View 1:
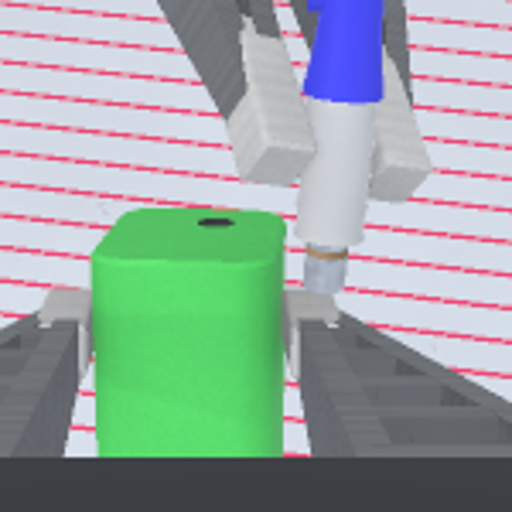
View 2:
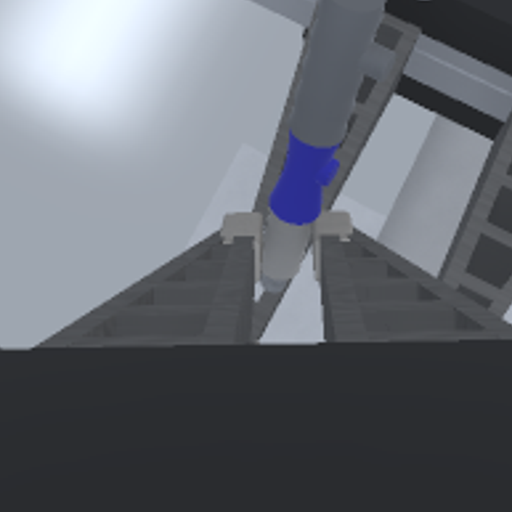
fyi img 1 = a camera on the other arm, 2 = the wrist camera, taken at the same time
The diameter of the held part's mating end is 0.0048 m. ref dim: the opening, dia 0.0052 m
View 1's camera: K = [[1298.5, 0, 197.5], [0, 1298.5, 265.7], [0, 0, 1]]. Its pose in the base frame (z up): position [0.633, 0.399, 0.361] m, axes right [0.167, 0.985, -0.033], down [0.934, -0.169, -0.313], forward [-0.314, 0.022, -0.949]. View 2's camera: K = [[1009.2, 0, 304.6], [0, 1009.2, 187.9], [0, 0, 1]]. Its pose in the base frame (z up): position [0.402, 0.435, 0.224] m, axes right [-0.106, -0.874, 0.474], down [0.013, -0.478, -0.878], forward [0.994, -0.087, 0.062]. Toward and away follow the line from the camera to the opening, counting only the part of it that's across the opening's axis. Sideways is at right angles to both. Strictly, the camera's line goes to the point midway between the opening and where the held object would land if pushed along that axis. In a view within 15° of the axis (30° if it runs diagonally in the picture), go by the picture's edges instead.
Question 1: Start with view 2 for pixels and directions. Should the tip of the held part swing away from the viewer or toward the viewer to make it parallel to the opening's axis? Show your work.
If it were straight, the held part would be seen about 33° from end-on
It's seen about 37° from end-on
Its rear end leans 37 - 33 = 4° away from the viewer, so its tip points toward the viewer
Final answer: Away

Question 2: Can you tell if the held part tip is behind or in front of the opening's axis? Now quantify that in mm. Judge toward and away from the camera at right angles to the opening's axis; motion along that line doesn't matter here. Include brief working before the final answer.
View 2: tip at (272, 282), opening at (259, 454)
View 1: tip at (323, 286), opening at (215, 222)
Let g be the gap along the axis, d the offset away from view 2's camera, and s the offset to the right in view 2
s ≈ -10.1 mm
In view 2 it looks 28.6 mm out along the axis: 0.41 g + 0.91 d + 0.06 s = 28.6
In view 1 it looks -7.5 mm out along the axis: 0.97 g - 0.25 d - 0.02 s = -7.5
Solving: g = 0.3 mm, d = 32.0 mm
Final answer: Behind, 32.0 mm

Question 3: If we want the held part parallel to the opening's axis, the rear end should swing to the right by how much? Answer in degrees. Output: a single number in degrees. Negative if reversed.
4
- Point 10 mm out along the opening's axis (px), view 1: (215, 151)
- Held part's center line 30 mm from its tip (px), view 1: (349, 27)
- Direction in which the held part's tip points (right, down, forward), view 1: [-0.06, 0.94, 0.35]
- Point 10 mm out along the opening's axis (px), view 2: (271, 431)
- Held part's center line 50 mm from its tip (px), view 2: (328, 87)
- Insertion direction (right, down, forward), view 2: [-0.23, 0.58, 0.78]
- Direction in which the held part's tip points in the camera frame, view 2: [-0.19, 0.66, 0.73]
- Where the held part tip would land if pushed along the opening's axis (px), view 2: (272, 283)
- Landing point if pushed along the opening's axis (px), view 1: (323, 289)

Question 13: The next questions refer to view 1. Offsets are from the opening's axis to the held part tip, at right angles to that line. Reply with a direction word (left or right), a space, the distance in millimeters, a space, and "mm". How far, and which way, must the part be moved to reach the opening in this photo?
left 13.6 mm

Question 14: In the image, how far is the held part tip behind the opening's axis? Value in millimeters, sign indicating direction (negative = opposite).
-30.6
